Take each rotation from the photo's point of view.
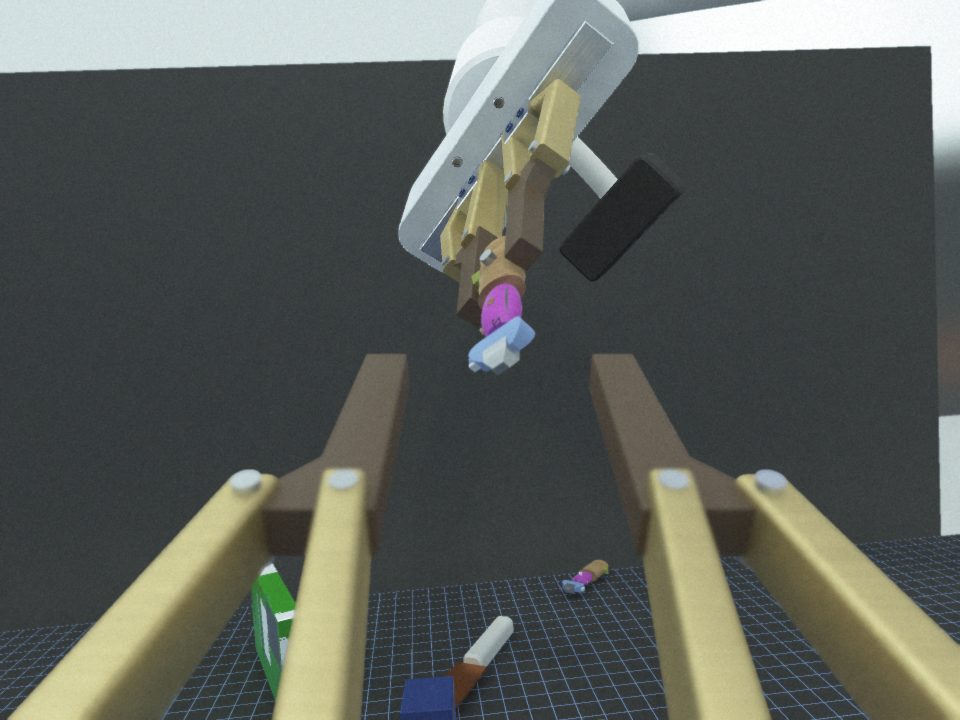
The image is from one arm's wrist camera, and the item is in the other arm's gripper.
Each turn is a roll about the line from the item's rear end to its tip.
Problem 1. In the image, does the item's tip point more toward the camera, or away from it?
toward

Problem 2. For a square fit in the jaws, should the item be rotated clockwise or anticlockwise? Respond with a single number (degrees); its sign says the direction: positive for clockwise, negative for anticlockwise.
-14
